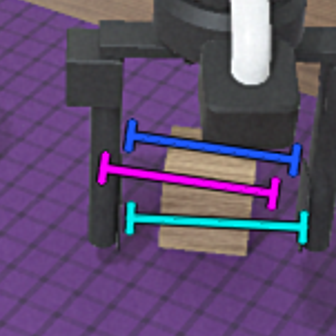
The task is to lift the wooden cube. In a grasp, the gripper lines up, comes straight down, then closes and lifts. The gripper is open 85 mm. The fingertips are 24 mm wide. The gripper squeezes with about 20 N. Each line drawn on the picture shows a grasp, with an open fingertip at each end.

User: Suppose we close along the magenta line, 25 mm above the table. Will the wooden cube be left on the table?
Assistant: No
